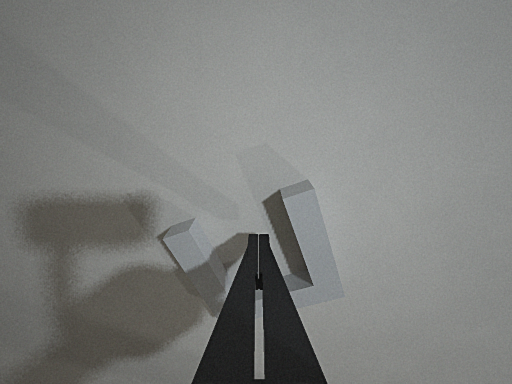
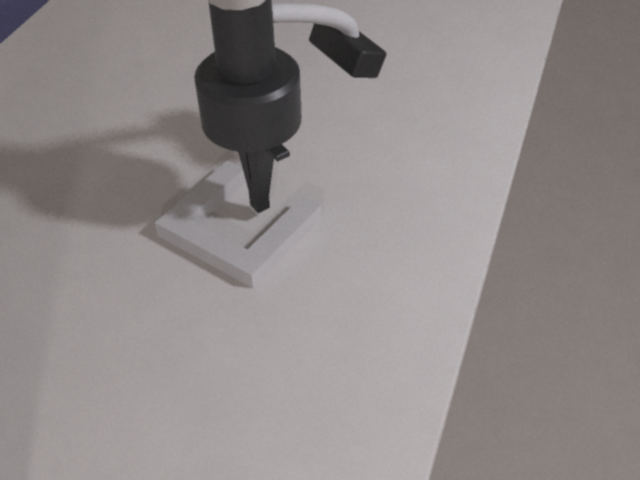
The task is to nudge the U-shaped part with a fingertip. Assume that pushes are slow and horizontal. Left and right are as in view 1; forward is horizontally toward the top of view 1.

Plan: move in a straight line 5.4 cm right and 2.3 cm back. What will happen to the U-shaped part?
It slides, and turns clockwise by about 20° (seen from above).

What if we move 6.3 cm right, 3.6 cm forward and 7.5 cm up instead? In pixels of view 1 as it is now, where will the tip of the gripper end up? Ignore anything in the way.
(478, 302)

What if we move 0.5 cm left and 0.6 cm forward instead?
(251, 234)
